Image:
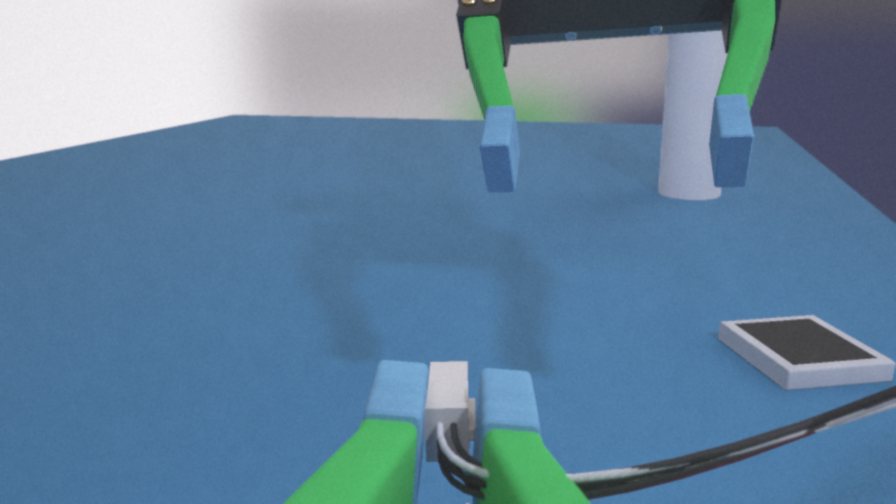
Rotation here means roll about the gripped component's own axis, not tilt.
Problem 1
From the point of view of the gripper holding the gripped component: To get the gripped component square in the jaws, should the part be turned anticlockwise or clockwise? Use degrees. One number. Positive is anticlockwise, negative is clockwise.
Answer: -6
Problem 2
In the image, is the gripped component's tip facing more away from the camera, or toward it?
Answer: Away
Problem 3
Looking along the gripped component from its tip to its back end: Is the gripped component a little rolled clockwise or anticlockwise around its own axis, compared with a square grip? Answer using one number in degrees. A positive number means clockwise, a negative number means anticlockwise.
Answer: 6
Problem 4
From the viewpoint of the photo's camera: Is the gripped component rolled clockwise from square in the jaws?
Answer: No
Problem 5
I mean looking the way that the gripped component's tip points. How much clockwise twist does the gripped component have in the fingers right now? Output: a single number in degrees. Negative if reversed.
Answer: -6
